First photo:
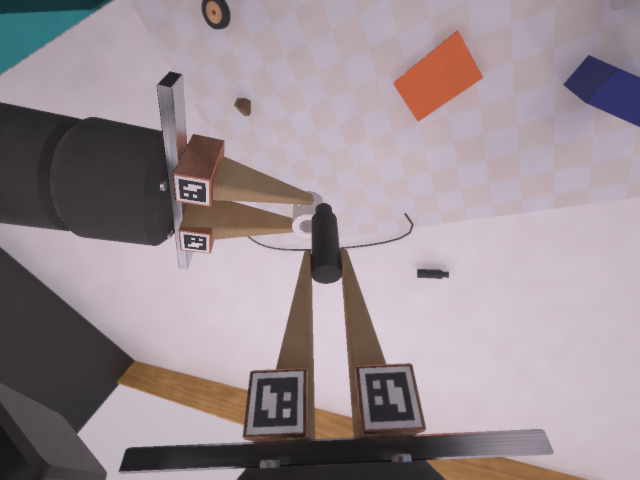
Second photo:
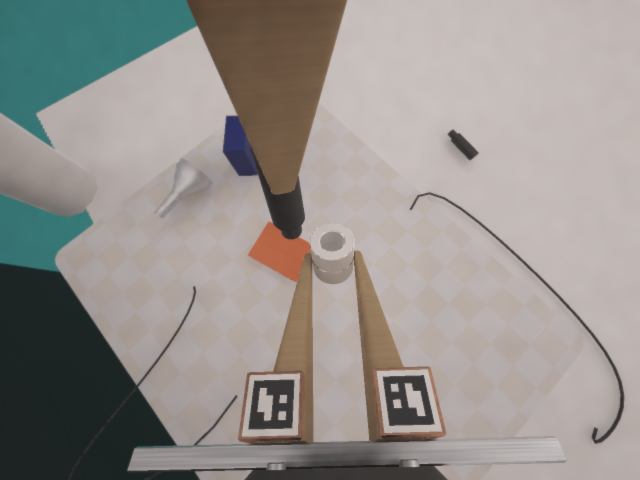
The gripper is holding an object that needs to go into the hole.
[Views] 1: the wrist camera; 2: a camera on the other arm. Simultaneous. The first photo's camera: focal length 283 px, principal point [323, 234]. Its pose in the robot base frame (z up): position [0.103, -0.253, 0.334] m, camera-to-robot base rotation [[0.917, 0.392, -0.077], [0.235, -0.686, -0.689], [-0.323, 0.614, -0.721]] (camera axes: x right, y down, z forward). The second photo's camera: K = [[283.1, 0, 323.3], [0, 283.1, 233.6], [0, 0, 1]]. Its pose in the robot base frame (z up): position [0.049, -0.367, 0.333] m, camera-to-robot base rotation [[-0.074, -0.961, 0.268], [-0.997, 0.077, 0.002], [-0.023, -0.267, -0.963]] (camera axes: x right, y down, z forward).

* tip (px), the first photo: [323, 209]
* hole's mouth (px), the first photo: [308, 227]
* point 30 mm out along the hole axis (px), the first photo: [308, 266]
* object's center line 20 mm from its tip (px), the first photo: [324, 234]
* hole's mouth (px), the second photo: [332, 240]
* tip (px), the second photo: [291, 231]
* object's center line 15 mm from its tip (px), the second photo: [286, 208]
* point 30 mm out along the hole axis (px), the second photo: [329, 191]
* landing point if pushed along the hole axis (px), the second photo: [292, 234]
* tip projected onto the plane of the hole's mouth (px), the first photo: [323, 206]
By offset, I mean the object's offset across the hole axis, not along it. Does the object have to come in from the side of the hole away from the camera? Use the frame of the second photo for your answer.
Yes
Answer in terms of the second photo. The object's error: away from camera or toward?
Away from the camera.
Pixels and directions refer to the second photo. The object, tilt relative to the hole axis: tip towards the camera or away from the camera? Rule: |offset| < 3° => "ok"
ok
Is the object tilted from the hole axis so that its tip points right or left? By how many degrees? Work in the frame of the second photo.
0°
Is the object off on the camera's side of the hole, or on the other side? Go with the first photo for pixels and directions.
the camera's side
